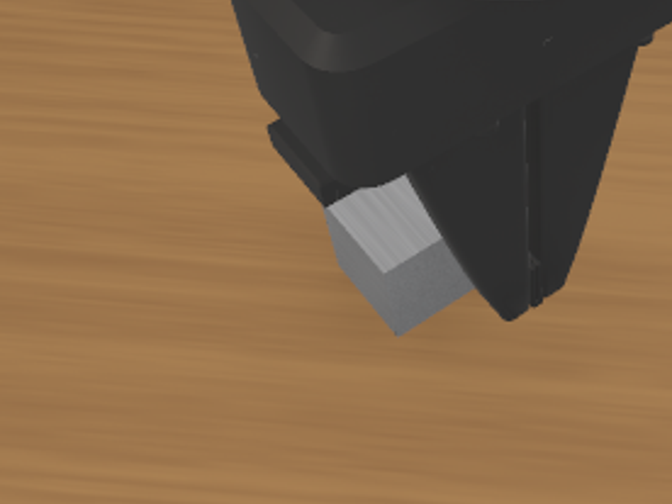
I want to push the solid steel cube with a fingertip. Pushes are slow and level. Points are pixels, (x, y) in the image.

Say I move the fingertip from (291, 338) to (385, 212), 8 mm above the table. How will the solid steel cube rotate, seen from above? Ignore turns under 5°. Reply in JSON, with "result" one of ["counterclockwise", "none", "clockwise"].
{"result": "clockwise"}
